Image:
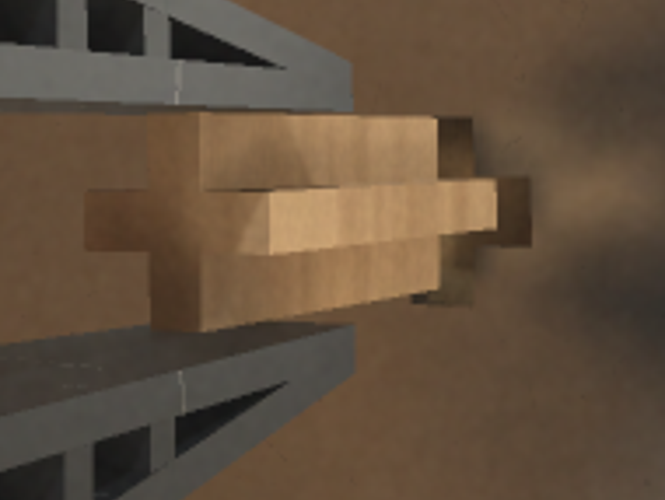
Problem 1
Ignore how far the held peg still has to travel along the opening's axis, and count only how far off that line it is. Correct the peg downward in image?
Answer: Yes

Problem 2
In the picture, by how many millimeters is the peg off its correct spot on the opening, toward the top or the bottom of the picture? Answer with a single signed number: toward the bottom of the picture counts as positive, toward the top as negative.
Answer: -1 mm

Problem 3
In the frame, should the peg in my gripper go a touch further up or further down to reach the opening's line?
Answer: down
